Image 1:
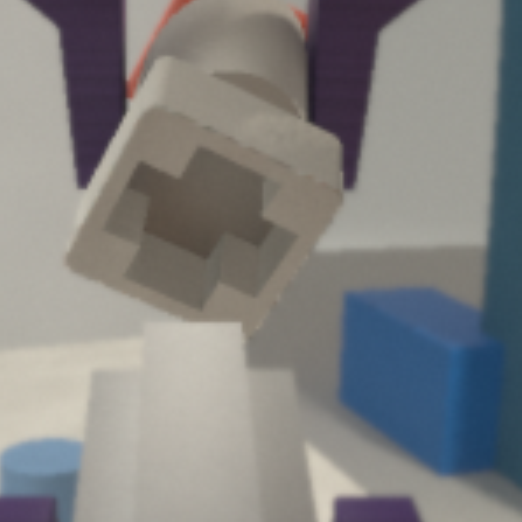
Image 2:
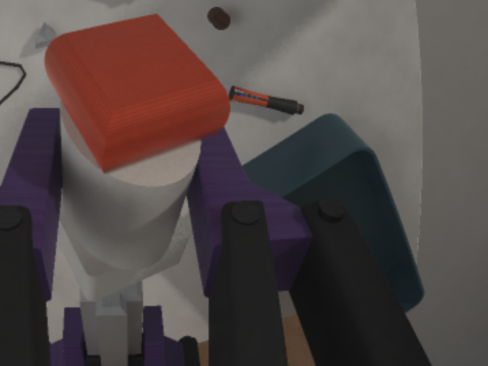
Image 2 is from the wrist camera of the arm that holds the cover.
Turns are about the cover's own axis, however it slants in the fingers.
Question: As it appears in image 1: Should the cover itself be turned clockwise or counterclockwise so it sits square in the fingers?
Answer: counterclockwise
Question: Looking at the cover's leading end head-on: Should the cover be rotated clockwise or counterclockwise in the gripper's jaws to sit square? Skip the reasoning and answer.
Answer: counterclockwise
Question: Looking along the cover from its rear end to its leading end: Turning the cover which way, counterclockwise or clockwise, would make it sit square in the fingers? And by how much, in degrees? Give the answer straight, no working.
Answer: clockwise, 26°
